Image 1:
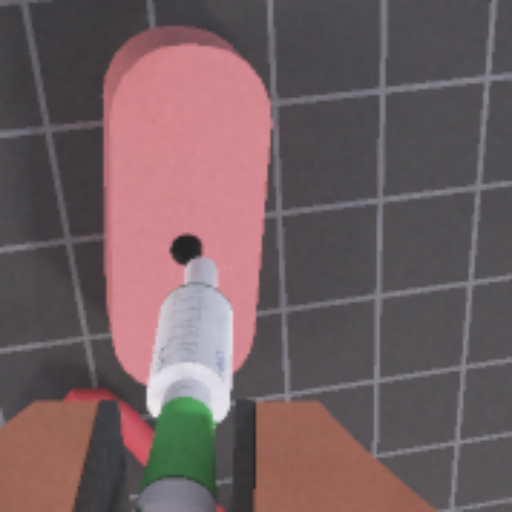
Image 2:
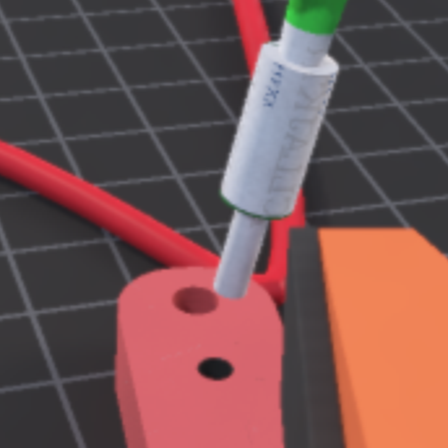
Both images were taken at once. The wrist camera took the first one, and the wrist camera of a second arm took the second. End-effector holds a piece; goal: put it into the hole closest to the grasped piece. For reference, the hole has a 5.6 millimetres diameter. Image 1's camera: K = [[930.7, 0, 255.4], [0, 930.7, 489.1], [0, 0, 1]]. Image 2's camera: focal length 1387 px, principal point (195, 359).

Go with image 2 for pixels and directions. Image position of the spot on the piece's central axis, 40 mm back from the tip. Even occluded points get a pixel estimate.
(307, 34)
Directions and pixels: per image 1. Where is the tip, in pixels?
(201, 271)
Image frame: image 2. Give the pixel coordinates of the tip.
(229, 290)
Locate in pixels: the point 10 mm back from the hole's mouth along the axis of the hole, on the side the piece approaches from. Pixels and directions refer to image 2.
(220, 317)
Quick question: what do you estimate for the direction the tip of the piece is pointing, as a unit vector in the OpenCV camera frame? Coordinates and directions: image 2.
[-0.24, 0.81, 0.53]
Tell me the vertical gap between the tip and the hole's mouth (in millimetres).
17.3 mm
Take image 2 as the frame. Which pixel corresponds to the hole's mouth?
(215, 368)
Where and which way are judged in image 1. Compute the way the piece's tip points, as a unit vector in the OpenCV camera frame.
[0.00, -0.62, 0.79]
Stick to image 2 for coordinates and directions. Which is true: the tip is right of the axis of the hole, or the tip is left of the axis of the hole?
Right
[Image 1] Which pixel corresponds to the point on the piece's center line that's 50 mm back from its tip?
(181, 462)
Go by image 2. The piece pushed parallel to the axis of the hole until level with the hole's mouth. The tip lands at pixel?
(220, 381)
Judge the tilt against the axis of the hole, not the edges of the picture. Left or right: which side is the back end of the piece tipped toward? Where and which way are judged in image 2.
Right
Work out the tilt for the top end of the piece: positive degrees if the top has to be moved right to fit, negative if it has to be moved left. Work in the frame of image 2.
-10°
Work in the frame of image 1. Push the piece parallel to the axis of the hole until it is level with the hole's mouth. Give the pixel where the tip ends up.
(186, 231)
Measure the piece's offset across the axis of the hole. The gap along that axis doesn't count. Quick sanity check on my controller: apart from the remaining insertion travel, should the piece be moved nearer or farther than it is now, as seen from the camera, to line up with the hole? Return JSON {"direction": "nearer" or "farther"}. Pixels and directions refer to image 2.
{"direction": "farther"}
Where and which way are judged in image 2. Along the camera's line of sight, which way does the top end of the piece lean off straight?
Away from the camera
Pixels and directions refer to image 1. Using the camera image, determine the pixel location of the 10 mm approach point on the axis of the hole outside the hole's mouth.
(195, 272)
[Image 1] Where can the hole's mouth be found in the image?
(186, 249)
